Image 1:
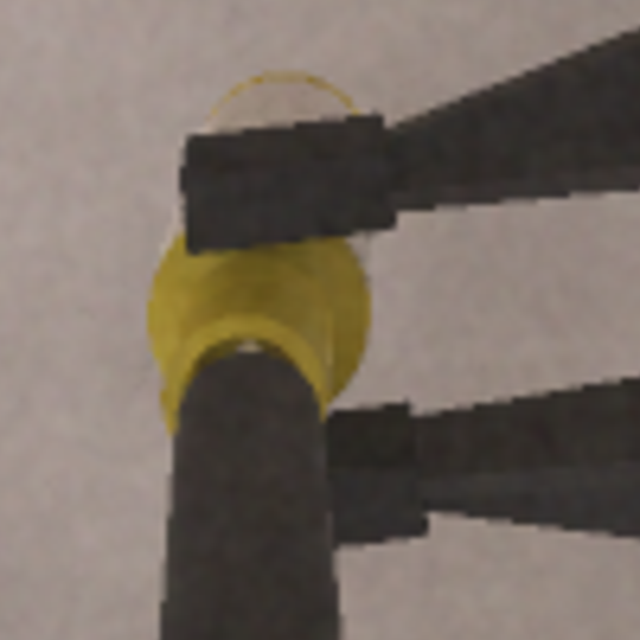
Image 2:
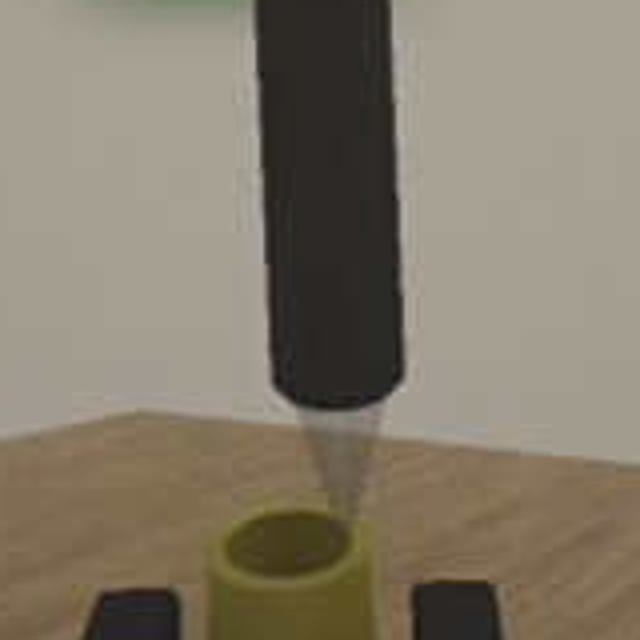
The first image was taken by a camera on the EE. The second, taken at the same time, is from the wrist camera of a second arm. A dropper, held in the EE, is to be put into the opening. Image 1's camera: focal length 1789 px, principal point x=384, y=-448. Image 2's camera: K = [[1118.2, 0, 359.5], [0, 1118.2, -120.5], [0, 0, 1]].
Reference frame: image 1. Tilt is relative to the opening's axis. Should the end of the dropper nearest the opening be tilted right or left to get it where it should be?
right

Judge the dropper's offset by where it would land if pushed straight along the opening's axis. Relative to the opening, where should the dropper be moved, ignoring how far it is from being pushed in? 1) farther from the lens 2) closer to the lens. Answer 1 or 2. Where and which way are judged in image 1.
1

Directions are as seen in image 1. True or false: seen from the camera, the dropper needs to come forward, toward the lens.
False

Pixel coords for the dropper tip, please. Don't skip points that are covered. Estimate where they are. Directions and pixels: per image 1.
x=248, y=351

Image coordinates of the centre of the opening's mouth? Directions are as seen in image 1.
x=244, y=399

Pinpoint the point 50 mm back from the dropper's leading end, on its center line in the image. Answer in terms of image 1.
x=250, y=623

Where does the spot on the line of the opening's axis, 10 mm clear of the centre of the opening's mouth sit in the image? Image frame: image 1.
x=237, y=444

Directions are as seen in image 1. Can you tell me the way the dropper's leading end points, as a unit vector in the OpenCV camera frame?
[-0.08, 0.00, 1.00]

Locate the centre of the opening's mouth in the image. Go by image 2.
x=288, y=542

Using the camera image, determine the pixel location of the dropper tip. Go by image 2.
x=344, y=524

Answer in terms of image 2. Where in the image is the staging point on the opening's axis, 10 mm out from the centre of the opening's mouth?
x=285, y=448

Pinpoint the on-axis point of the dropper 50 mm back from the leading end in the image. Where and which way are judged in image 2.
x=325, y=66

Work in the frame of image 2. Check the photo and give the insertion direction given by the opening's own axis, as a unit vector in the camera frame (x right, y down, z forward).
[0.04, 1.00, -0.06]

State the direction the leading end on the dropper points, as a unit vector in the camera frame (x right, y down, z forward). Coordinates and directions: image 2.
[0.04, 1.00, 0.02]

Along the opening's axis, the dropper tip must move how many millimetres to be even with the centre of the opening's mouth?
2.3 mm

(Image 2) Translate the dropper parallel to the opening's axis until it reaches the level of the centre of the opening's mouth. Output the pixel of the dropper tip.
x=345, y=546

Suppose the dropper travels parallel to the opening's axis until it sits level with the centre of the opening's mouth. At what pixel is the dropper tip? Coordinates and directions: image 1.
x=249, y=342
